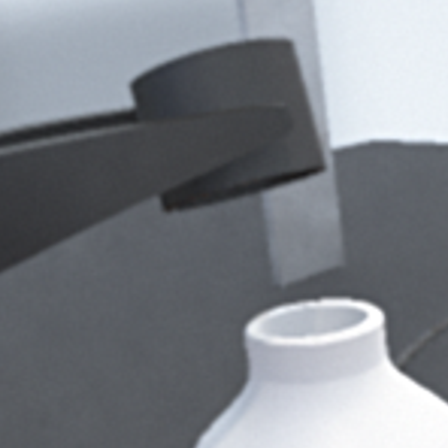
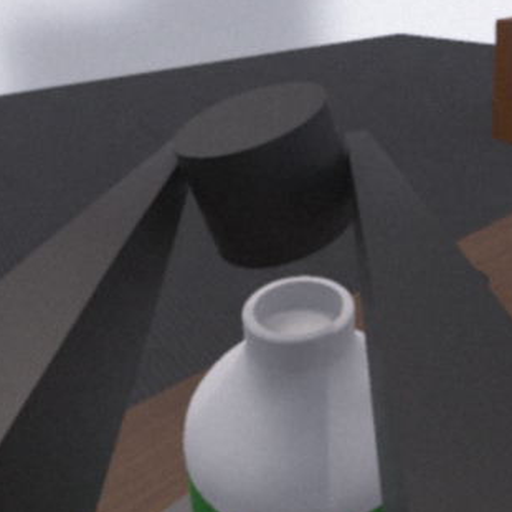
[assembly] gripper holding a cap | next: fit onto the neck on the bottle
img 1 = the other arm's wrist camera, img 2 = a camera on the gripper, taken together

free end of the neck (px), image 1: (313, 320)
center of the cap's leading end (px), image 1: (245, 190)
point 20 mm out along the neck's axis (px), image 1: (303, 241)
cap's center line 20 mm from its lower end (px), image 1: (223, 109)
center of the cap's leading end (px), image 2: (288, 219)
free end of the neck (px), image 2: (298, 305)
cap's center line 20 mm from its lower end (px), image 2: (264, 155)
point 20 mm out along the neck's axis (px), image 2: (294, 245)
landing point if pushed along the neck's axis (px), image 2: (295, 330)
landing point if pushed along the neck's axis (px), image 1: (264, 326)
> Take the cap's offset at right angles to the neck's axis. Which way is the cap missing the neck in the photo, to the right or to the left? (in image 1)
It's missing it to the left.
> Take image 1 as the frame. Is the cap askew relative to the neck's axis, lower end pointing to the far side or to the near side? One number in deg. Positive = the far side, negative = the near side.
-14
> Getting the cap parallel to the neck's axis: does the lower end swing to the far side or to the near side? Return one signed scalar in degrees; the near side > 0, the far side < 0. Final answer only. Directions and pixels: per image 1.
-14
